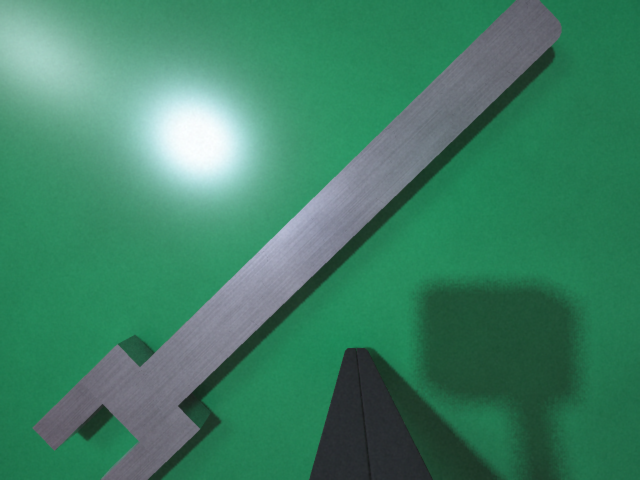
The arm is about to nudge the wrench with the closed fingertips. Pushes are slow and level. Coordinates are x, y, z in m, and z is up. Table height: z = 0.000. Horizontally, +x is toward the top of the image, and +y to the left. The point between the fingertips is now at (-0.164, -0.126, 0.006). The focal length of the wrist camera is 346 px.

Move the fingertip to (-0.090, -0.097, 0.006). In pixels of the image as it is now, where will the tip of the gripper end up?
(278, 153)

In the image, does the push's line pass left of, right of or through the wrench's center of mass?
Right of it

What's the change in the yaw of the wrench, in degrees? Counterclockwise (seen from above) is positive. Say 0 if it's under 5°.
20
